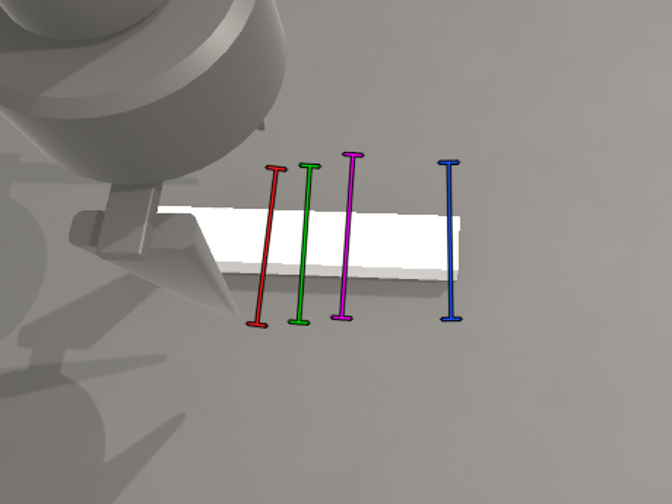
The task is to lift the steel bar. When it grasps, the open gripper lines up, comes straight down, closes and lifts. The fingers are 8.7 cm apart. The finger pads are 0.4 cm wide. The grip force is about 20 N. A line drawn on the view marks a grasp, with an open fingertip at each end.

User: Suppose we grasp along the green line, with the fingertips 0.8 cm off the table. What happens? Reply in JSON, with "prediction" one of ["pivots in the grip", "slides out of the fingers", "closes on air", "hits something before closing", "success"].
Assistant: {"prediction": "success"}
